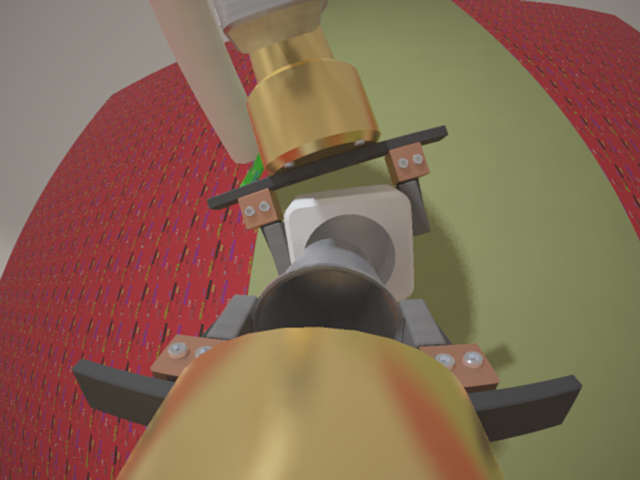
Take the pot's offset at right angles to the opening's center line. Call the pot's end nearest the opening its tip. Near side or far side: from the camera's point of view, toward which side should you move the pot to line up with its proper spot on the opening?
Near side
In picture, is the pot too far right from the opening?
No
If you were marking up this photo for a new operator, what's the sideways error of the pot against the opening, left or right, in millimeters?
Left, 8.4 mm
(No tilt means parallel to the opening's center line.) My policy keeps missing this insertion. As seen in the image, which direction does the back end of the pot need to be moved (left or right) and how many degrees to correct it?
Right, 3 degrees
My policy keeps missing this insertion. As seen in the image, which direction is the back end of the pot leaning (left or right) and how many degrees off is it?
Left, 3 degrees
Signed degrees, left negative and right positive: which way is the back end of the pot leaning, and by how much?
-3°
